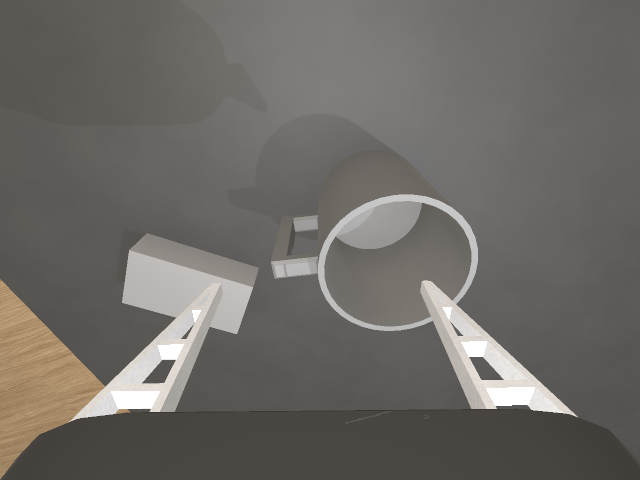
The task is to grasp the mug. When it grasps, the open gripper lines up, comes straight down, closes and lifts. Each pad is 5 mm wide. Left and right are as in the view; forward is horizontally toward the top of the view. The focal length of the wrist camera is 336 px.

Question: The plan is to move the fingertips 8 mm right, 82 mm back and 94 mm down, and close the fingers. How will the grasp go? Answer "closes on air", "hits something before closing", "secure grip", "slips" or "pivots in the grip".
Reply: closes on air

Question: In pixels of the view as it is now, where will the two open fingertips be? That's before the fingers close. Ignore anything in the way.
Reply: (283, 307) and (381, 306)

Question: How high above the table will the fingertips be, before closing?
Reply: 68 mm

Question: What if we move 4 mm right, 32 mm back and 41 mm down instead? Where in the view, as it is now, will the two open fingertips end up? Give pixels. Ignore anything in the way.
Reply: (258, 293) and (397, 292)

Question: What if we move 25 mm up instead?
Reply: (199, 339) and (445, 337)

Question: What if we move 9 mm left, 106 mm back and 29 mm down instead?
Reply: (244, 413) and (366, 411)
